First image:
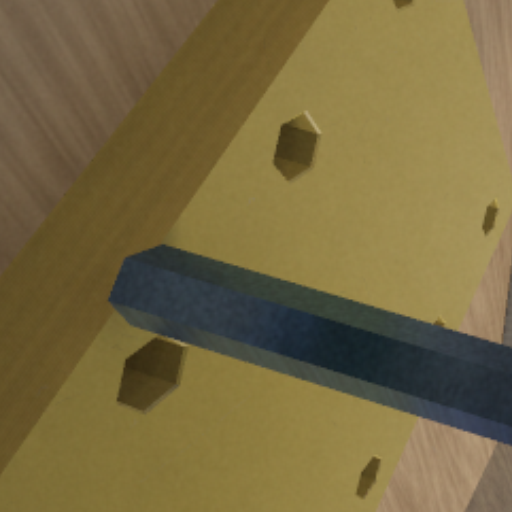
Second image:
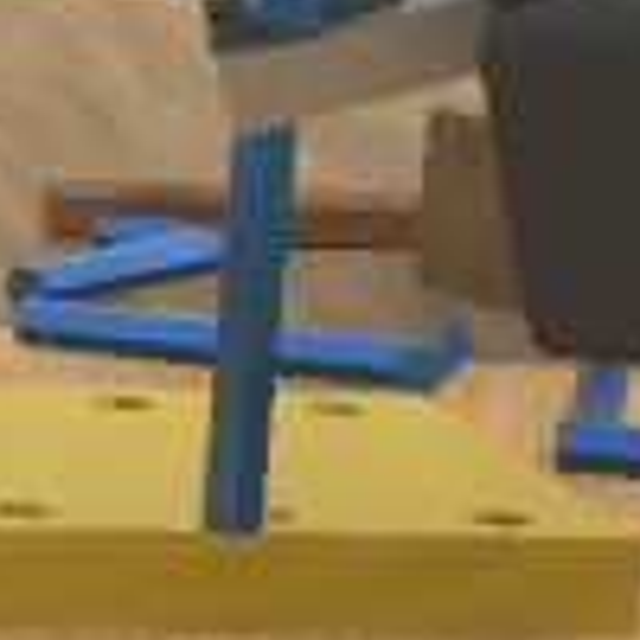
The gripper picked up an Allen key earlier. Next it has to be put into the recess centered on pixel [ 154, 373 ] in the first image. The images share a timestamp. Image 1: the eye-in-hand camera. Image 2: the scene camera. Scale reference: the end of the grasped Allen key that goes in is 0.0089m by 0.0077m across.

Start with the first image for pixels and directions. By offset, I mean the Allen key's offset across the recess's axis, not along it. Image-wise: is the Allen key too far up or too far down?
Too far up
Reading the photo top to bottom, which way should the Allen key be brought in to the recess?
Toward the bottom
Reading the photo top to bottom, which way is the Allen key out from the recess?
Toward the top
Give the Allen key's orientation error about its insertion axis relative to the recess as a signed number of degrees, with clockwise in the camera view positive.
13°
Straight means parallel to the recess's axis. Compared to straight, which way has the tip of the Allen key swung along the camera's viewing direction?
Away from the camera
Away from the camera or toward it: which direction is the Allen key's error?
Toward the camera.
